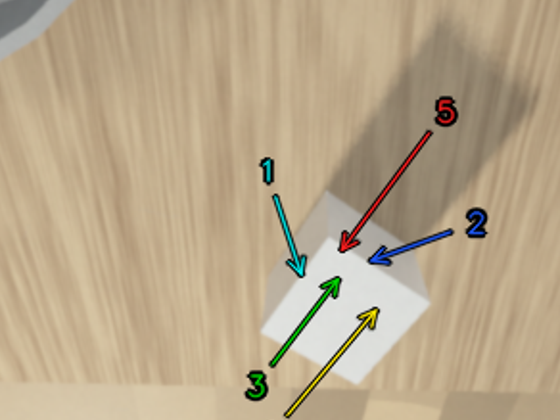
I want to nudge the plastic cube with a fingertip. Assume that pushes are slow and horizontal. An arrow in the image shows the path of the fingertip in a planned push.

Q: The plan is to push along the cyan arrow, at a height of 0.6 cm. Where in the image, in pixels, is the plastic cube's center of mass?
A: [341, 288]

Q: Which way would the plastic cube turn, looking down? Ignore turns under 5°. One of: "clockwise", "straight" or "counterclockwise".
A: counterclockwise
